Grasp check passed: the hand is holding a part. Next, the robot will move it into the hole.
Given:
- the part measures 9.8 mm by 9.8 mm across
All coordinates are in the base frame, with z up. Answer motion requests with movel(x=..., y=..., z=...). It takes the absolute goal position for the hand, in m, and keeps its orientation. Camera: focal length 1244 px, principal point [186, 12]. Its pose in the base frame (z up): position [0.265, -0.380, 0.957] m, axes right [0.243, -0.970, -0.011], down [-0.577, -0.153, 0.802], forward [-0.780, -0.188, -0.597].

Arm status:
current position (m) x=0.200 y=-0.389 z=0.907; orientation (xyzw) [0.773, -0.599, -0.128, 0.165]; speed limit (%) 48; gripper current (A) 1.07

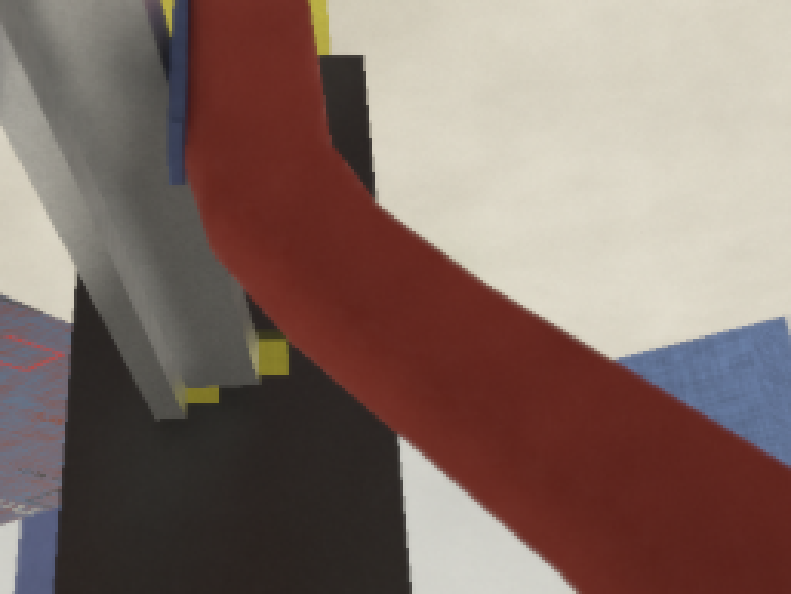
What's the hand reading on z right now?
0.907 m
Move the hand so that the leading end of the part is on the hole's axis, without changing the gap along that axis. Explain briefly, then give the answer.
Now at x=0.200 y=-0.389 z=0.907
Move by x=0.001 y=-0.003 z=-0.003
x: 0.200 + 0.001 = 0.201
y: -0.389 - 0.003 = -0.392
z: 0.907 - 0.003 = 0.904
Answer: movel(x=0.201, y=-0.392, z=0.904)
